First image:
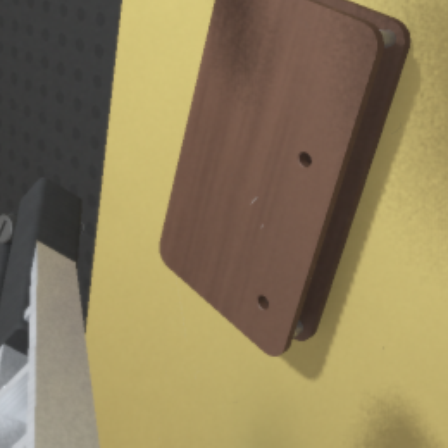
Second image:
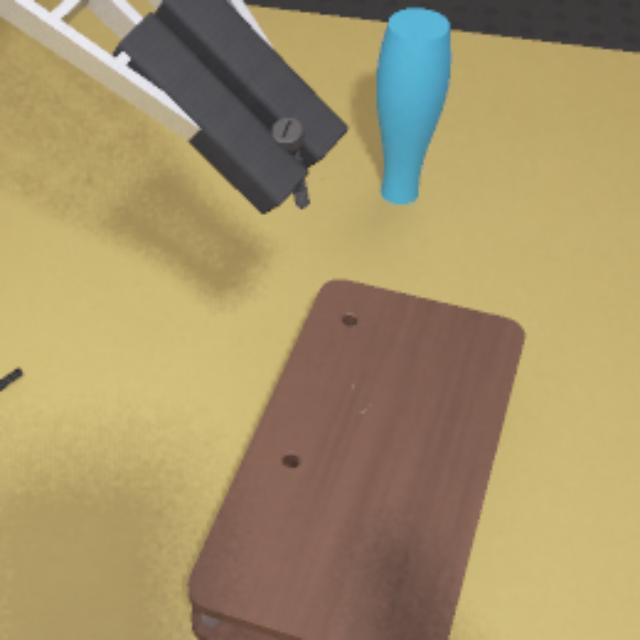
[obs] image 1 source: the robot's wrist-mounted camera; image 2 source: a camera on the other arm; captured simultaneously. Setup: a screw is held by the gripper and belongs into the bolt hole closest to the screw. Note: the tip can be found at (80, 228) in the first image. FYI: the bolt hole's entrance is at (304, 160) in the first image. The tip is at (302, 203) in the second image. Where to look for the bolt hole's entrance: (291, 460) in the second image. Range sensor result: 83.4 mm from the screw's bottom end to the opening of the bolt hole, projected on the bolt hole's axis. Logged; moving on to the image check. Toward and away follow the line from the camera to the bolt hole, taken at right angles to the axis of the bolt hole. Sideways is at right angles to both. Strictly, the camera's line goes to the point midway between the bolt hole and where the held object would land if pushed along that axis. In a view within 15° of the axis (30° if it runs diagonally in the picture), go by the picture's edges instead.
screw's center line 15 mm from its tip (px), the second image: (292, 157)
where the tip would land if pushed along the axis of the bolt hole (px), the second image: (294, 459)
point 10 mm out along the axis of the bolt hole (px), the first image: (283, 166)
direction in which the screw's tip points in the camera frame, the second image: [0.14, 0.45, 0.88]
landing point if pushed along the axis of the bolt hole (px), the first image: (302, 160)
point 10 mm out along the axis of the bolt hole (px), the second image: (292, 435)
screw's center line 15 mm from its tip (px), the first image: (32, 229)
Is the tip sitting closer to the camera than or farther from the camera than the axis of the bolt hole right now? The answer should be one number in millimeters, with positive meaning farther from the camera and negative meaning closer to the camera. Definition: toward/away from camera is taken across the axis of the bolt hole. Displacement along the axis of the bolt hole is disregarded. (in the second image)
+0.3
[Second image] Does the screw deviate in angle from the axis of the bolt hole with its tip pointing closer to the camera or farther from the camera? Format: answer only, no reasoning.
farther
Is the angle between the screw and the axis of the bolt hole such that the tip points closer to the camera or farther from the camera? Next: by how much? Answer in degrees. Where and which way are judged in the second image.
16° farther
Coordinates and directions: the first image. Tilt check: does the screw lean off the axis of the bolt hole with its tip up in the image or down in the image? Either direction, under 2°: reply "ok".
down
